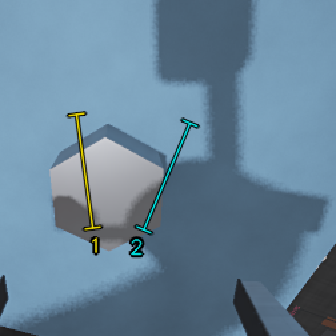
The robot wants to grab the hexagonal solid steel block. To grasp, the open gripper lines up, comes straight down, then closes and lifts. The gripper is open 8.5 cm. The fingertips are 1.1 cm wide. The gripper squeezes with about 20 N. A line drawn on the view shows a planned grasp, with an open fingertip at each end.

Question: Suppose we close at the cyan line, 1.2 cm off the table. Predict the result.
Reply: It slips out as the fingers close.
